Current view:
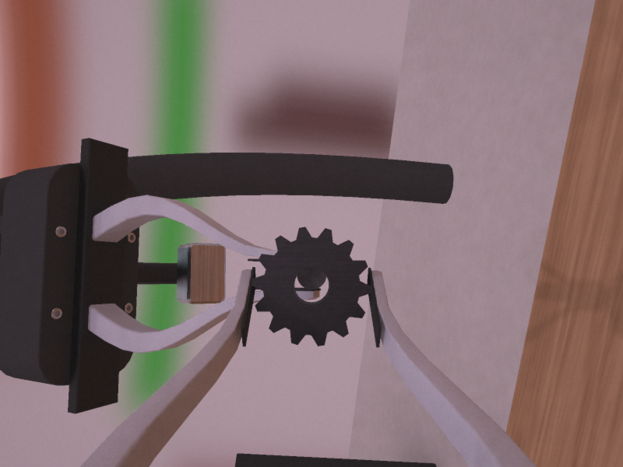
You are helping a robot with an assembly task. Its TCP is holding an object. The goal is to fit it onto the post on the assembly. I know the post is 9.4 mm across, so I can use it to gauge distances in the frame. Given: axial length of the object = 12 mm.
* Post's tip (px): (311, 274)
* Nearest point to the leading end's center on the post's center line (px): (311, 274)
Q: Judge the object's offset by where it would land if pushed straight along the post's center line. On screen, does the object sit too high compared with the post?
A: No
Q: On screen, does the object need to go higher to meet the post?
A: Yes
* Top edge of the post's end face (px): (311, 259)
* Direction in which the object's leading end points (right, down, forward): [-0.01, 0.09, 1.00]
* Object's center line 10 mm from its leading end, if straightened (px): (311, 285)
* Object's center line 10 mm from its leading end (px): (311, 285)
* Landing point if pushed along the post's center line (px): (311, 284)
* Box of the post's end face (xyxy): [297, 260, 326, 289]
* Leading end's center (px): (311, 284)
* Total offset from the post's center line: 3.1 mm
